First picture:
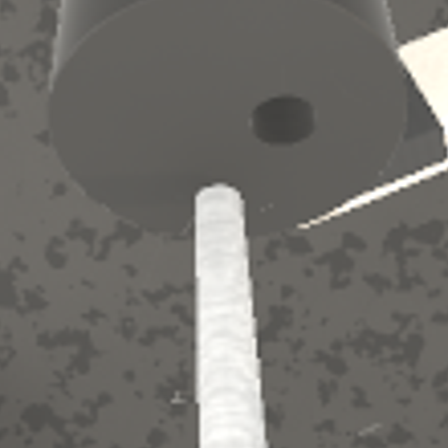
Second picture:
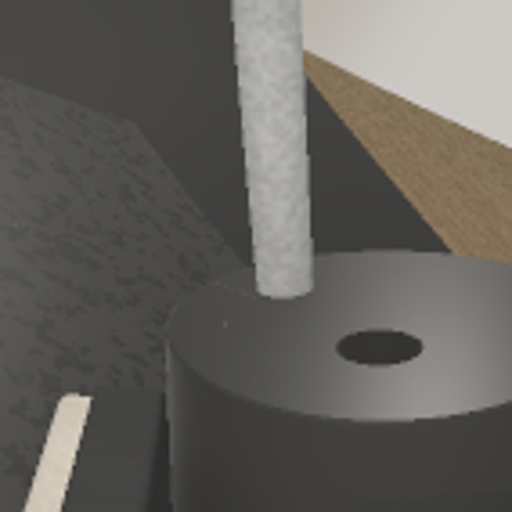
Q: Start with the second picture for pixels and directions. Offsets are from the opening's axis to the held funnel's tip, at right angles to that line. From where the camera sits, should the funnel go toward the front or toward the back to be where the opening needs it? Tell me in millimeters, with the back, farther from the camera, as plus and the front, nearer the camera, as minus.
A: -10.2 mm
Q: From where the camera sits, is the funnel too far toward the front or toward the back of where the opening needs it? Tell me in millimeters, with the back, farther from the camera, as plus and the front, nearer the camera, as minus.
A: +10.2 mm
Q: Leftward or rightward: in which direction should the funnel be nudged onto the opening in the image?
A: Rightward
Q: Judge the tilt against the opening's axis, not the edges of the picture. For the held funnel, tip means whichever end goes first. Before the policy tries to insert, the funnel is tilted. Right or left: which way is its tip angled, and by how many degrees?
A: Right, 3 degrees
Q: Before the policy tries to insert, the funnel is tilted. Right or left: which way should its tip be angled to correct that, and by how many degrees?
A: Left, 3 degrees
